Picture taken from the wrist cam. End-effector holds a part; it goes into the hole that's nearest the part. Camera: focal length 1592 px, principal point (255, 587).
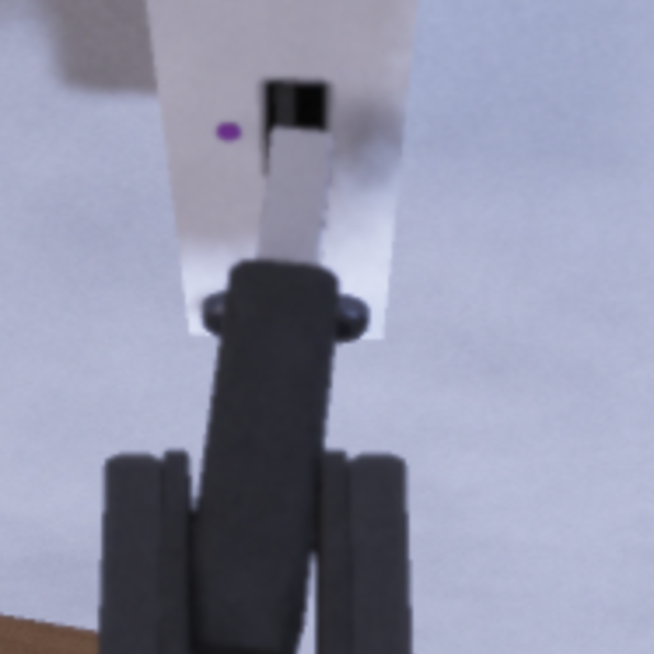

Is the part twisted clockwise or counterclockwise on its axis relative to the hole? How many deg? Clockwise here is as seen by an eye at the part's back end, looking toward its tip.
clockwise, 1°
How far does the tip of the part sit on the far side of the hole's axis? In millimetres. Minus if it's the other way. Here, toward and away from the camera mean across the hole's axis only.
-1
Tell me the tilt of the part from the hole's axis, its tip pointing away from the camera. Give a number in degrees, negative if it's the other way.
+1
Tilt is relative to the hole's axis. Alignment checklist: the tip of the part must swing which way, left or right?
left
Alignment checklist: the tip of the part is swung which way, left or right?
right
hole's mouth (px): (295, 131)
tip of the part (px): (301, 176)
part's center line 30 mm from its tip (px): (256, 536)
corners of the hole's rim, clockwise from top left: (263, 80), (327, 81), (325, 177), (266, 175)
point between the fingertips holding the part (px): (255, 493)
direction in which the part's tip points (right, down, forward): [0.11, -0.93, 0.34]
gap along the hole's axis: 4 mm
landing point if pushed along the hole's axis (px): (303, 126)
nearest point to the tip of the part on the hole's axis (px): (293, 180)
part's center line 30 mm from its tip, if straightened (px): (285, 541)
